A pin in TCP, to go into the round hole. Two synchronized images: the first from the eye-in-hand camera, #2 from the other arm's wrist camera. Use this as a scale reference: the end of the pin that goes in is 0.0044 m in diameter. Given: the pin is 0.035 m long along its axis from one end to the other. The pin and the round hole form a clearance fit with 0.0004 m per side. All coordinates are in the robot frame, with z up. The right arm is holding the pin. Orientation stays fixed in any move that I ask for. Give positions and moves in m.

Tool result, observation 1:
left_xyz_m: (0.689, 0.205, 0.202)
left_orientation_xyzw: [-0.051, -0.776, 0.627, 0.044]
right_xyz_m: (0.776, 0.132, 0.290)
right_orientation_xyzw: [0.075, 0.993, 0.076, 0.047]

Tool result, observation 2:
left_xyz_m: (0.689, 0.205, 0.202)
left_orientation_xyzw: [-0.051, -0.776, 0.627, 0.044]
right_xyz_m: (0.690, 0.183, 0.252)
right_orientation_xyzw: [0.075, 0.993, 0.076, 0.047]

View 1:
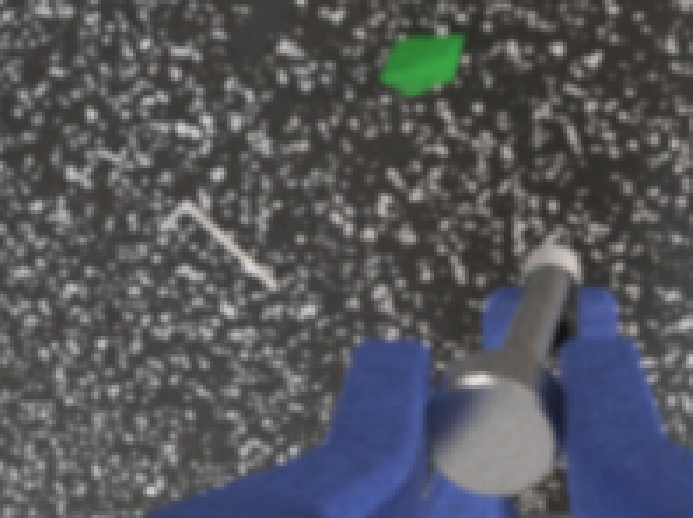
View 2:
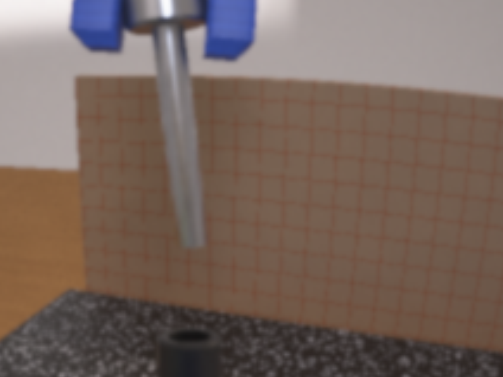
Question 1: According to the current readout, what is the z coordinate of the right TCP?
0.252

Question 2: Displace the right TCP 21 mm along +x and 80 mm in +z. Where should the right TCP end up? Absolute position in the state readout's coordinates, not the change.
(0.711, 0.183, 0.332)

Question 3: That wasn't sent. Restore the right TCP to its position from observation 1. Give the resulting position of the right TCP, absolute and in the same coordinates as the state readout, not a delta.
(0.776, 0.132, 0.290)
